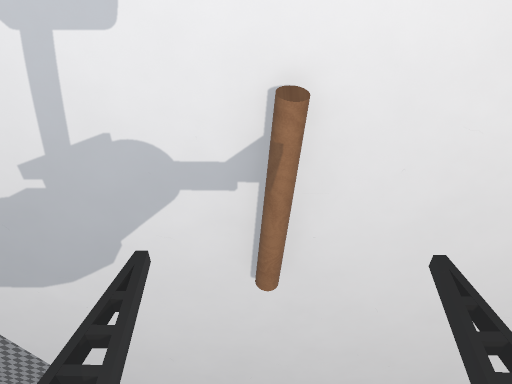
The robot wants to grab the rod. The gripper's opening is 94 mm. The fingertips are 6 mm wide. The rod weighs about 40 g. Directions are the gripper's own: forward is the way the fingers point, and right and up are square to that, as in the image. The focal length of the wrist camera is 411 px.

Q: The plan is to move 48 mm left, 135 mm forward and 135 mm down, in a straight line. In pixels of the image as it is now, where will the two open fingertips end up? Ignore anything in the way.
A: (154, 235) and (271, 237)

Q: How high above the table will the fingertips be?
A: 15 mm

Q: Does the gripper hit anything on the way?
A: Yes

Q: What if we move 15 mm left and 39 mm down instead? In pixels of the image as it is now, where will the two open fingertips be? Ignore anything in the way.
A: (127, 320) and (364, 324)

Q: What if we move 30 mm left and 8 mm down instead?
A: (68, 269) and (338, 274)

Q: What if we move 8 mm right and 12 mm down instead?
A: (178, 278) and (445, 282)
